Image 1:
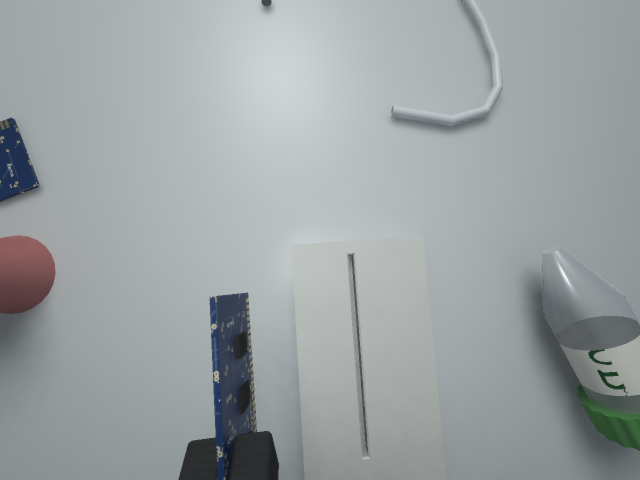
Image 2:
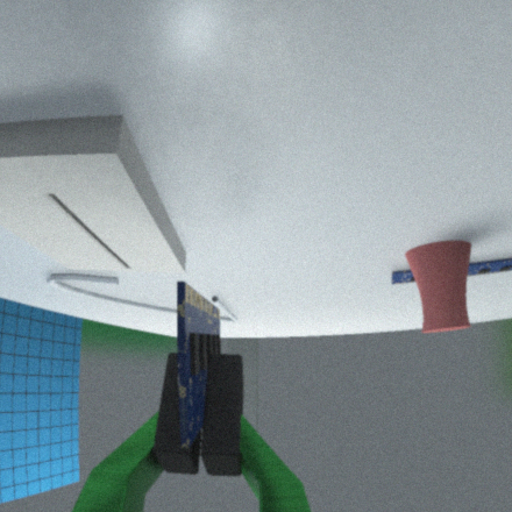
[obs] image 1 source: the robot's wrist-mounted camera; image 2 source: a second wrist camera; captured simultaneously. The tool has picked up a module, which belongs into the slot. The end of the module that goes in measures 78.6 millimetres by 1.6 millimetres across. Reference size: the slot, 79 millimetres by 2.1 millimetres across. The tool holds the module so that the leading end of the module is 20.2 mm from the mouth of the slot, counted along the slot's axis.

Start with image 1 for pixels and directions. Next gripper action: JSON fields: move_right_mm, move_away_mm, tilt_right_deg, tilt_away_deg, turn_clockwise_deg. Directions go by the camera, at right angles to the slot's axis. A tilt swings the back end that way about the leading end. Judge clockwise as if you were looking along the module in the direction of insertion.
{"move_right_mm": 38.5, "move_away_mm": -11.2, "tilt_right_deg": 2, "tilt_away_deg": 3, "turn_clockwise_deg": 2}
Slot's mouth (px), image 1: (358, 353)
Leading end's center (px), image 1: (253, 415)
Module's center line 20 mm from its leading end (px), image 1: (236, 449)
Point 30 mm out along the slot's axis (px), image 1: (375, 381)
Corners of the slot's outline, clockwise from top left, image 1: (348, 258), (353, 257), (368, 453), (363, 454)
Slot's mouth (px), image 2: (98, 241)
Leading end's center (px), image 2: (205, 299)
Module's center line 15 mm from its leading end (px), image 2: (206, 351)
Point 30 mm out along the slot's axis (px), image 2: (90, 329)
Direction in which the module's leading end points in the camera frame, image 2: [-0.04, -0.96, 0.28]
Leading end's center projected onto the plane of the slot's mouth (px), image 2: (207, 233)
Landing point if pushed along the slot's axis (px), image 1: (262, 389)
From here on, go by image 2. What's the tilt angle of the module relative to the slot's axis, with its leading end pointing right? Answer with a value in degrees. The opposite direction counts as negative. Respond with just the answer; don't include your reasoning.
-3
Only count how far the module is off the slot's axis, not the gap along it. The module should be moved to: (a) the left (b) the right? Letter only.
a
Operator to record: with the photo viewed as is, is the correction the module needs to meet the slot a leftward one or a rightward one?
Leftward
